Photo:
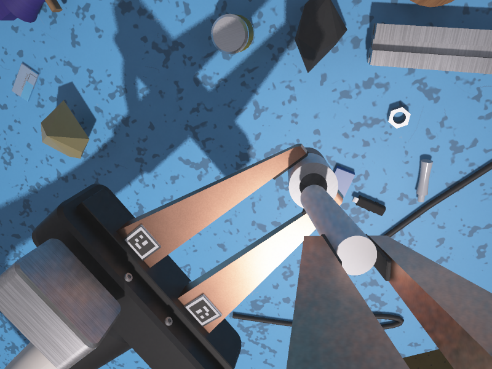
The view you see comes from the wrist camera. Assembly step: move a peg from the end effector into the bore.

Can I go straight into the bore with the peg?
No. Swing the peg's tail end 6° to the left, pivoting on its tip. Move the peg 3.0 mm toward the top of the picture. Then slide it straight in.
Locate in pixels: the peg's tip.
[313, 198]
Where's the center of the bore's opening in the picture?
[313, 186]
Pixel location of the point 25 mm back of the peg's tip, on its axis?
[326, 215]
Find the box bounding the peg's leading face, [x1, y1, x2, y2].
[300, 184, 327, 211]
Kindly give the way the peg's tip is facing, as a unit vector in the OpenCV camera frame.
[-0.01, -0.22, 0.98]
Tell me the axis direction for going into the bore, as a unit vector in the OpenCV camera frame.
[0.09, -0.21, 0.97]
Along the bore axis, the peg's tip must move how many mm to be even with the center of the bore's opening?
Can't tell exactly from nearly end-on: roughly 0 to 13 mm. A side view would settle it.
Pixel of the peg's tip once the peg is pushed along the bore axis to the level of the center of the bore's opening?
[312, 193]
